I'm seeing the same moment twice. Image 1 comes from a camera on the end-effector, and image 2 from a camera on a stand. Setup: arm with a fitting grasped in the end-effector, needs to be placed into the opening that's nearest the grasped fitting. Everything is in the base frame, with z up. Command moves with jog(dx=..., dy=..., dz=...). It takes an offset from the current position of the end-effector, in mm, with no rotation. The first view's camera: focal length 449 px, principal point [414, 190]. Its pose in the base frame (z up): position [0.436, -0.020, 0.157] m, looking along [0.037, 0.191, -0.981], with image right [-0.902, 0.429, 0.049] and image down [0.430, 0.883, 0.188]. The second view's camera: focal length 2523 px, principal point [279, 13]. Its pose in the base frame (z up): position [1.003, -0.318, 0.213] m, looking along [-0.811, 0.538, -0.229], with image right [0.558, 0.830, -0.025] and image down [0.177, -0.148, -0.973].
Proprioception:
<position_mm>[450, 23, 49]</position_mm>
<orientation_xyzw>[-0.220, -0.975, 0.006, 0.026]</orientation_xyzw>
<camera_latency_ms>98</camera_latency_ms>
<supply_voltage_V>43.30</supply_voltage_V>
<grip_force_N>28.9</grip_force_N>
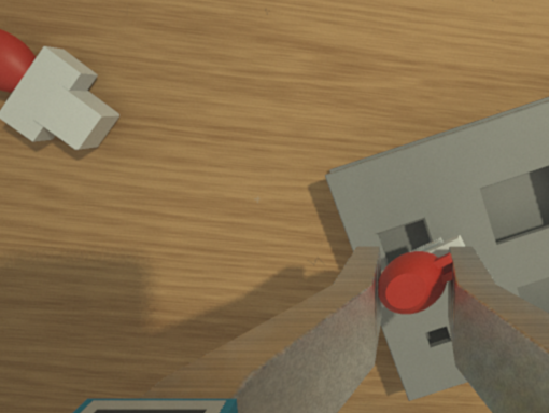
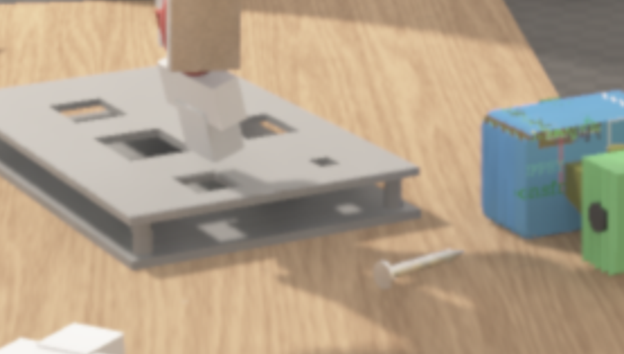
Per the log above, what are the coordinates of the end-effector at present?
[450, 23, 49]
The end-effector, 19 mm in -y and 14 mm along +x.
jog(dx=14, dy=-19, dz=0)
